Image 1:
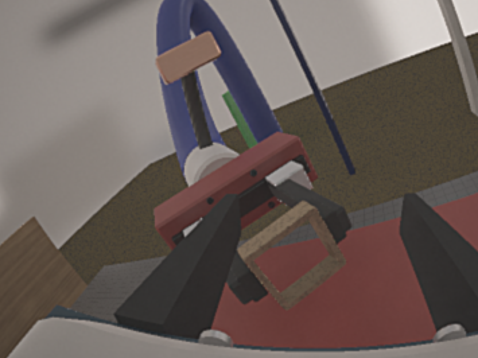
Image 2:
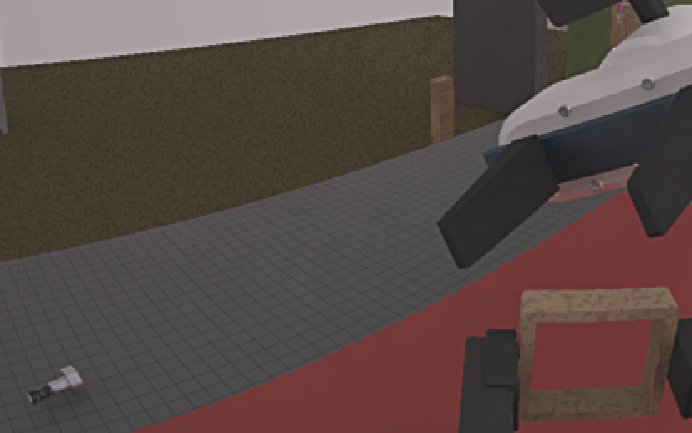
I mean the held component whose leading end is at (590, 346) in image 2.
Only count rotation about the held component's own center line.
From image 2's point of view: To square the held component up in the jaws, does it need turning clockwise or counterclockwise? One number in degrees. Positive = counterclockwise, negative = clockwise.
+2

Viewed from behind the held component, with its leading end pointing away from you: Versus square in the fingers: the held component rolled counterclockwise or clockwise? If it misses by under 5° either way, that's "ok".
ok

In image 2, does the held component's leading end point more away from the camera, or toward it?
away

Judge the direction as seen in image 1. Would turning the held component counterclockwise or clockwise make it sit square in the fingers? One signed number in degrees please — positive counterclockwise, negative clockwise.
-2
